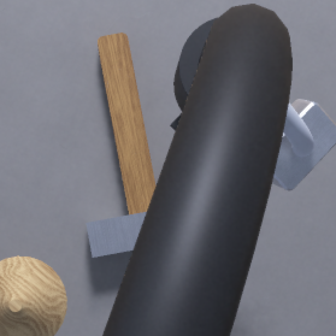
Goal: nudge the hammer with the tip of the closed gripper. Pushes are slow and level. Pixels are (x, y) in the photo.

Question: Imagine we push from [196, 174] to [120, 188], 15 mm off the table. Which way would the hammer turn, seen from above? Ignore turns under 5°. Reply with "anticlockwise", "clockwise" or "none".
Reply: anticlockwise
